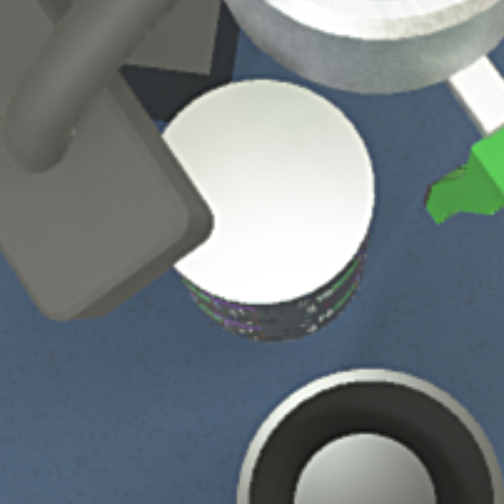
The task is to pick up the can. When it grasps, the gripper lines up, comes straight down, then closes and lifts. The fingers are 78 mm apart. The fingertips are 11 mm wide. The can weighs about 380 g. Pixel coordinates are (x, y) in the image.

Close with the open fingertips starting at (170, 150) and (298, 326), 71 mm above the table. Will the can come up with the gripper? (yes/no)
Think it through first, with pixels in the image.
Way in: clear.
The fingers overlap it by 39 mm from their tips.
Width at the pads: 71 mm
Once gripped, the pads press on it about 15° from head-on.
Weight: about 380 g
Center of mass: (267, 223), 14 mm horizontally from the middle of where it's gripped
The pads can hold that.
Answer: yes
